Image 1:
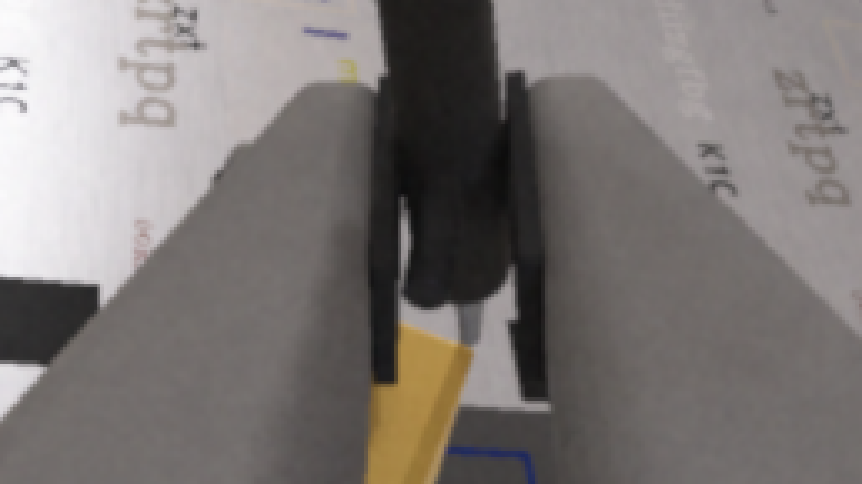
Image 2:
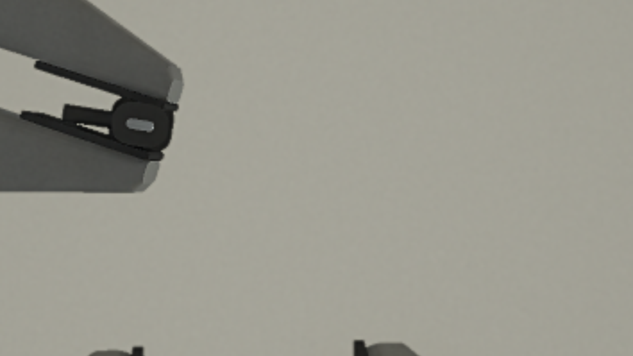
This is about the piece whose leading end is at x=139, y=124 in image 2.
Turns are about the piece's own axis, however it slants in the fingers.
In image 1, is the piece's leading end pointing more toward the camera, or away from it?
Away
